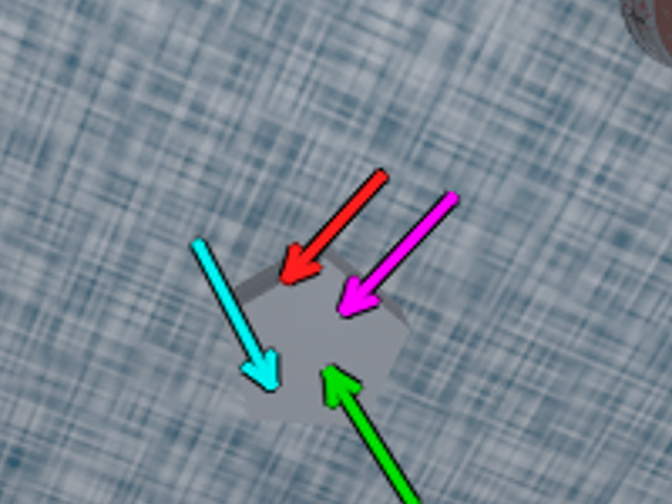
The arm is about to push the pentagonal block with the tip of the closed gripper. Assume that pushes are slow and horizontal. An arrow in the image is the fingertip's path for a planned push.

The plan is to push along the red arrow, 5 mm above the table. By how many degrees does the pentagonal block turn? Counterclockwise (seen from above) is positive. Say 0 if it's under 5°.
25
